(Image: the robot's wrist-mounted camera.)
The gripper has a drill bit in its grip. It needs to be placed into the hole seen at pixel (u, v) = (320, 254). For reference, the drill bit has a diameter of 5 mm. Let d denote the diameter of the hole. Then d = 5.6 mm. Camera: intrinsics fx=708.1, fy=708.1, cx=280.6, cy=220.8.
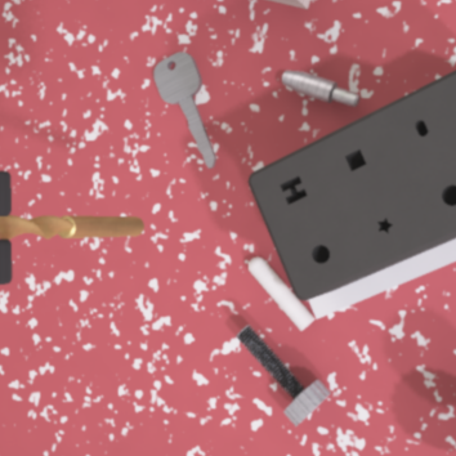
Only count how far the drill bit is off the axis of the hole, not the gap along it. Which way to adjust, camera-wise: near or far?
Near.
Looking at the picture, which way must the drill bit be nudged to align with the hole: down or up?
Down
